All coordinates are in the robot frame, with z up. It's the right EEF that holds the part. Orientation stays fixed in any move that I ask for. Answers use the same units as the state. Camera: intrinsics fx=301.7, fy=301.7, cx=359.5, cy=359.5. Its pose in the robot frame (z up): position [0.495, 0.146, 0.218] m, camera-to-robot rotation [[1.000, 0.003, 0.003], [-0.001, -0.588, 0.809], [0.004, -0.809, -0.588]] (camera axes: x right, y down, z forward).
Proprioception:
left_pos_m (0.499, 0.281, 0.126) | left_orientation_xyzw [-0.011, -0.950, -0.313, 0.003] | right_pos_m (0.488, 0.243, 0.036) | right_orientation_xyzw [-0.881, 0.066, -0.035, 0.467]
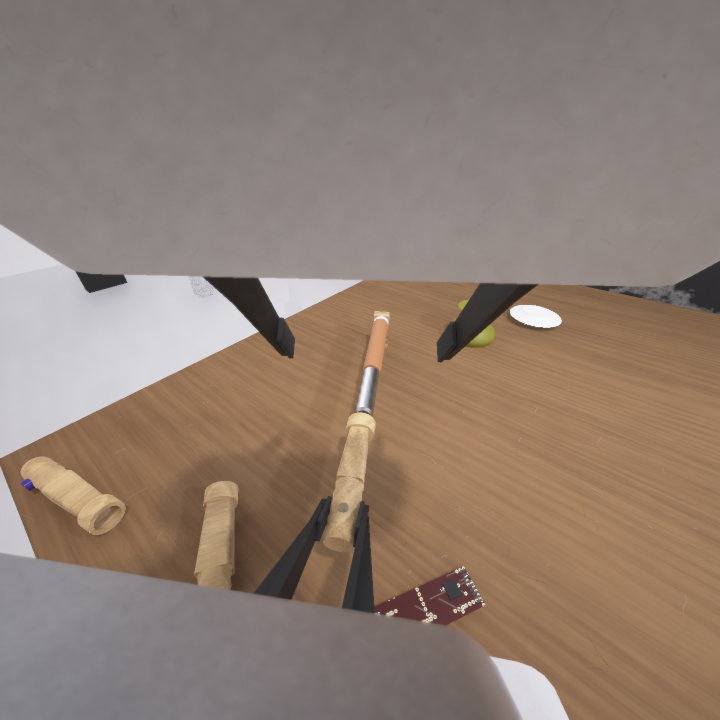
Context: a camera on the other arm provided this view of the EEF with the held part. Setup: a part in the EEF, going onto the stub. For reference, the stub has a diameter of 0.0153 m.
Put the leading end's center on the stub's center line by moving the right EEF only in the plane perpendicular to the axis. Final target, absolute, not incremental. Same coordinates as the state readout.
(0.488, 0.243, 0.036)
